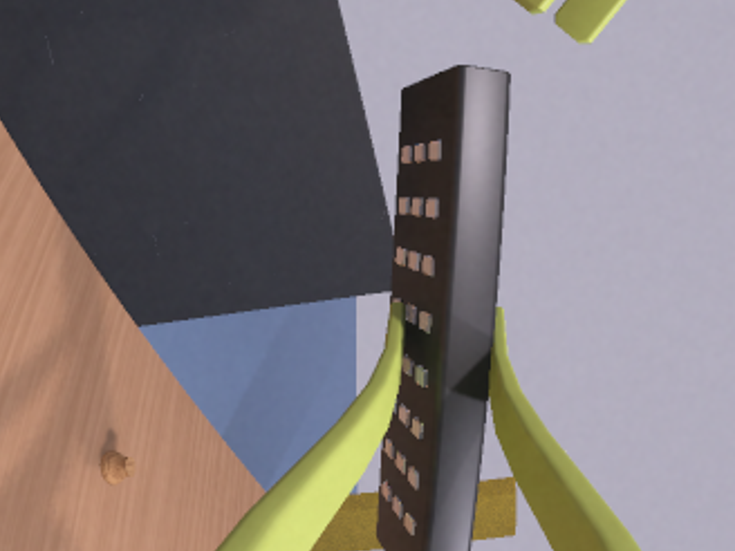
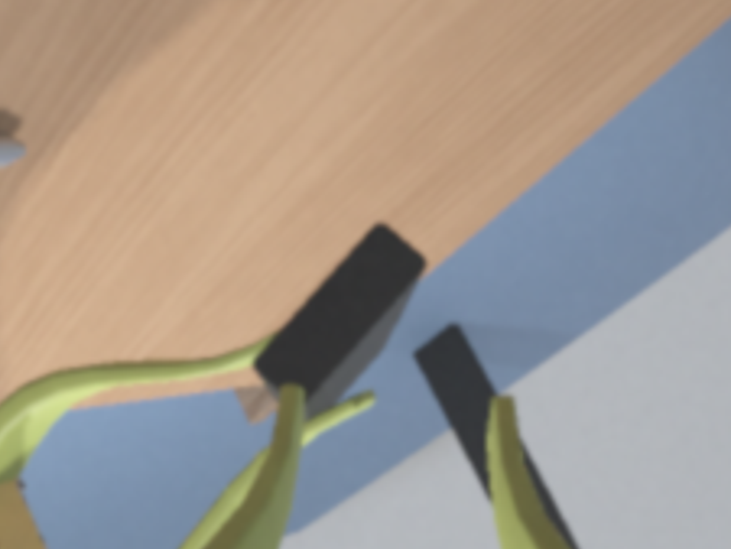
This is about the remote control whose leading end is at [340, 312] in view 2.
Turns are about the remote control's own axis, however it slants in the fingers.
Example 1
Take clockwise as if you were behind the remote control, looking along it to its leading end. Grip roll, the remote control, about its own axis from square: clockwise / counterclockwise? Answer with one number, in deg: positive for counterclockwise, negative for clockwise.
-22

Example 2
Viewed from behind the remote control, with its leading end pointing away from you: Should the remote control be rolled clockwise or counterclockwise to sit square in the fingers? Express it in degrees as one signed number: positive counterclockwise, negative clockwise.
22

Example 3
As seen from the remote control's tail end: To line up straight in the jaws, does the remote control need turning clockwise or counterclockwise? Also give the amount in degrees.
22 degrees counterclockwise
